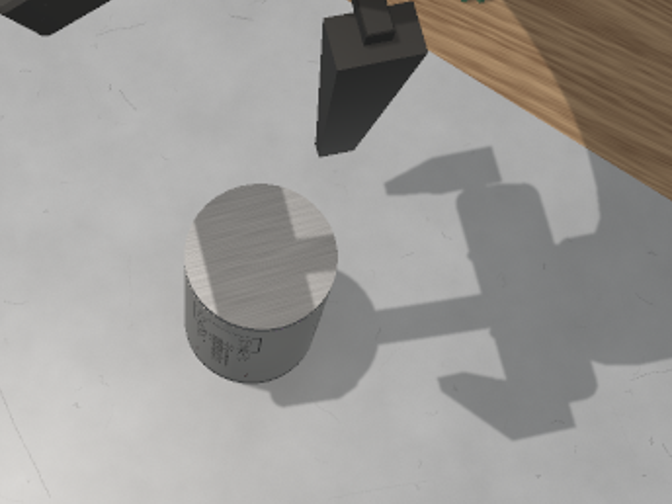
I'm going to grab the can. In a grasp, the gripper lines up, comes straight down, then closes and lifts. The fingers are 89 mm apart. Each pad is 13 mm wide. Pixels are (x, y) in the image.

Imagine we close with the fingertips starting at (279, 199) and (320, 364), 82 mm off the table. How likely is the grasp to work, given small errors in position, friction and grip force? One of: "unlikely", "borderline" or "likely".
borderline
